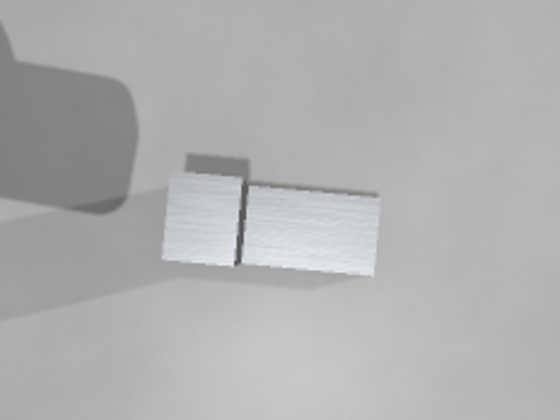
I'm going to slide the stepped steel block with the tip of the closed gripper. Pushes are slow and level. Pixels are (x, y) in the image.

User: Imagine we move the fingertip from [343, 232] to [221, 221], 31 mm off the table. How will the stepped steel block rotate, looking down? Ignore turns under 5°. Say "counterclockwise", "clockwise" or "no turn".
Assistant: no turn

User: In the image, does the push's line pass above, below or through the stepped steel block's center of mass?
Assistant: Through it

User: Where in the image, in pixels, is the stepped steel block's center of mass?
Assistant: [247, 224]

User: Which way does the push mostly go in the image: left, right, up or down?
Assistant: left
